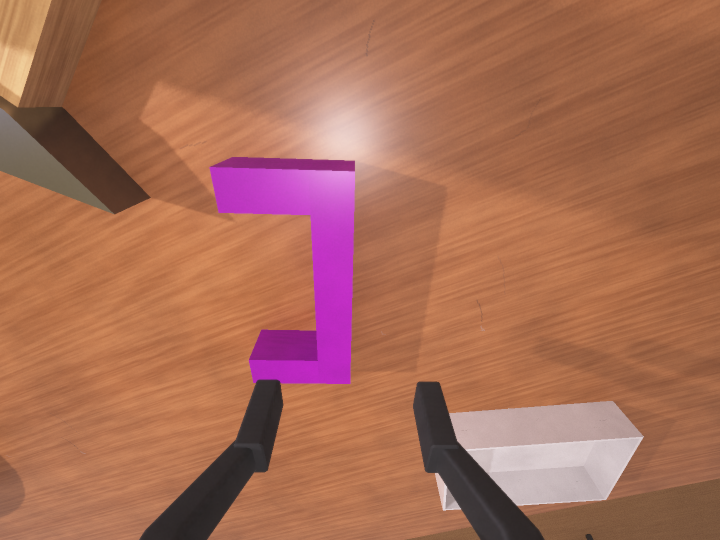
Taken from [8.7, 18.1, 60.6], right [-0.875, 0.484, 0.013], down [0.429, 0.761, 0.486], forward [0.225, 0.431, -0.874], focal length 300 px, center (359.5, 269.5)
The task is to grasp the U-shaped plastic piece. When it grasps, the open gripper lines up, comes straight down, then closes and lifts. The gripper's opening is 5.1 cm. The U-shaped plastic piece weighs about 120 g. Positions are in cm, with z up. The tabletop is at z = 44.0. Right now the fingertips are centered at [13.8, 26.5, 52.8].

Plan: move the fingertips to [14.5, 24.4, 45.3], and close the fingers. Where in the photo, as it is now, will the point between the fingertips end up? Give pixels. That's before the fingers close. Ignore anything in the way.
[322, 266]

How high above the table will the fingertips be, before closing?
1.3 cm

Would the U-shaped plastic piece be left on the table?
No
